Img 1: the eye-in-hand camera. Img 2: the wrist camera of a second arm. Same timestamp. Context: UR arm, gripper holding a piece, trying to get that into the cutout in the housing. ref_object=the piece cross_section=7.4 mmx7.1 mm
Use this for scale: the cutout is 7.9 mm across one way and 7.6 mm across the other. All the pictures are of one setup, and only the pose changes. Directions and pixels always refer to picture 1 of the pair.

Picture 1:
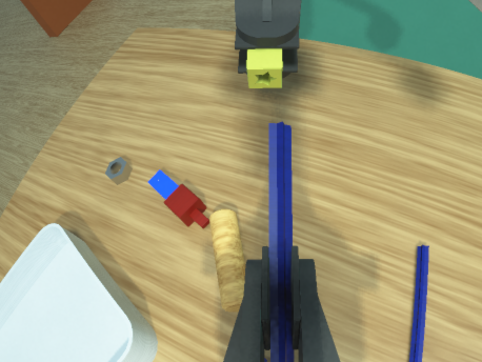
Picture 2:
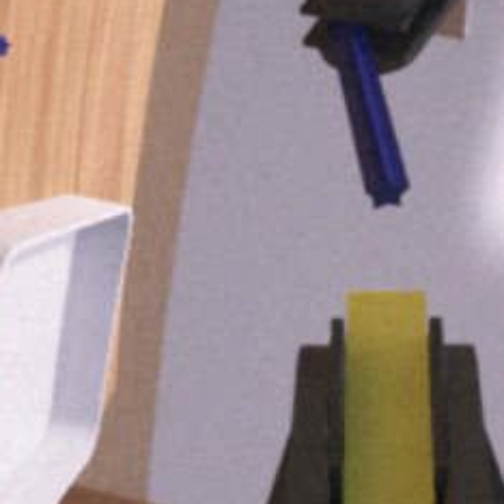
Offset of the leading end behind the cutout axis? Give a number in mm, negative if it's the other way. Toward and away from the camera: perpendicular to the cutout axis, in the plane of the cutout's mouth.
0
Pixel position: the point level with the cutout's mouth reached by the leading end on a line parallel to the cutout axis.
(278, 78)

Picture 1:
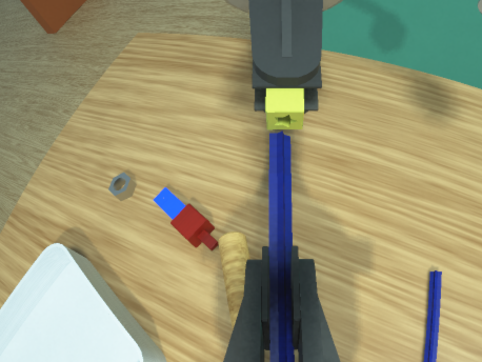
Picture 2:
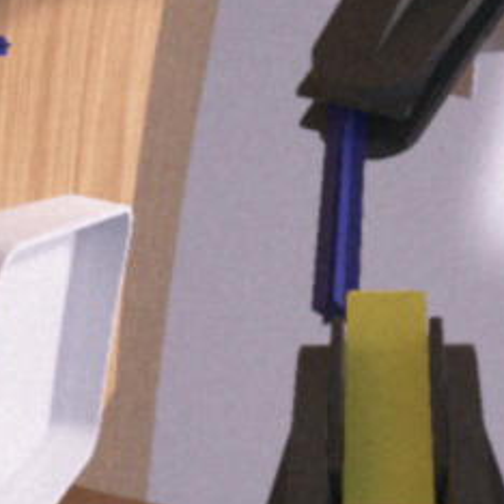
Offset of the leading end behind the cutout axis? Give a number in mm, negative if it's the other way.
8
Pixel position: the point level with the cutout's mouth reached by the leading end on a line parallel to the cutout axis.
(278, 133)

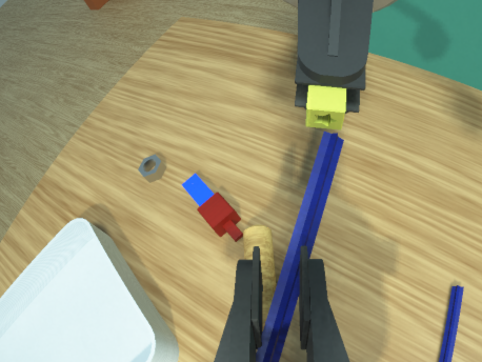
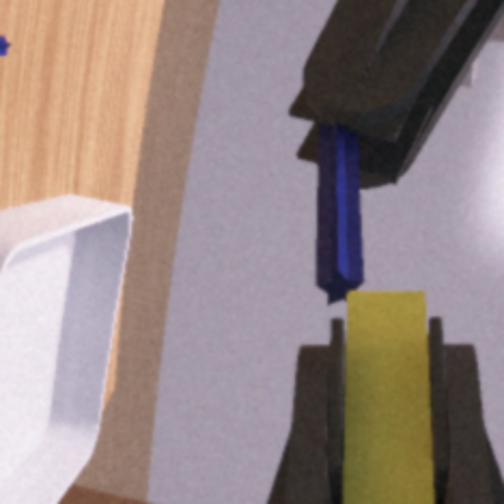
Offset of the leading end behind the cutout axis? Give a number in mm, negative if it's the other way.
7
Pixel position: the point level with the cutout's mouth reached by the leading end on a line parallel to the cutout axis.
(333, 131)

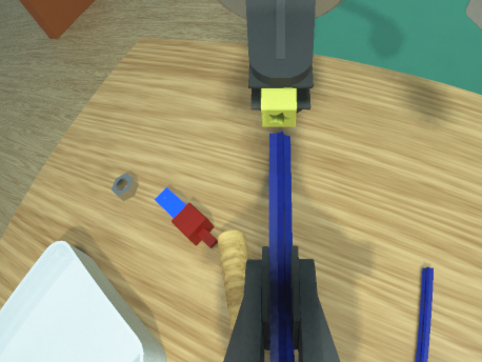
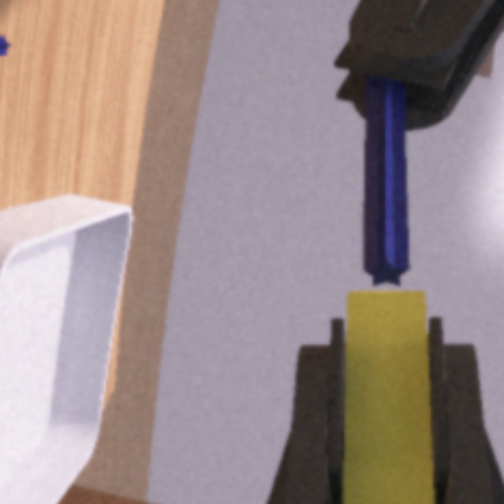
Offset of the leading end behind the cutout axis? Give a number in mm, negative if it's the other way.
0
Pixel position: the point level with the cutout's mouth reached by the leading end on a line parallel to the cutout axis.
(278, 118)

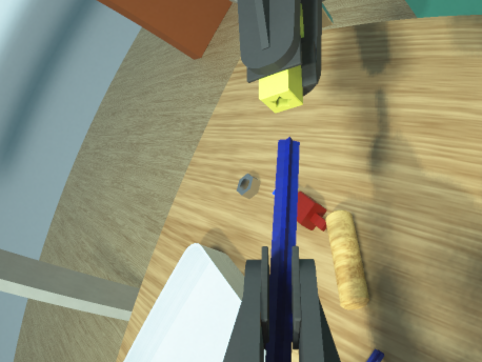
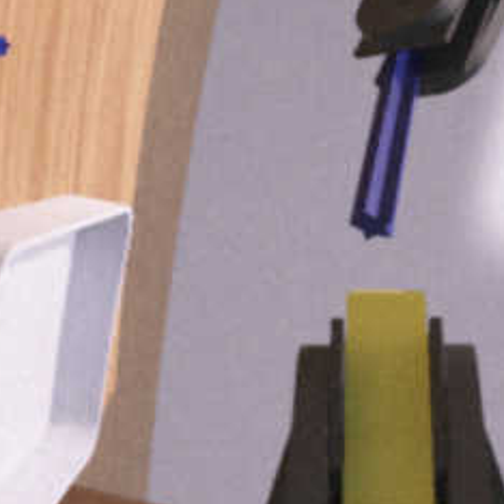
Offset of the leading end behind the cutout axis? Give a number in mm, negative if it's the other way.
1
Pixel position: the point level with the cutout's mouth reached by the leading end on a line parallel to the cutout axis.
(287, 104)
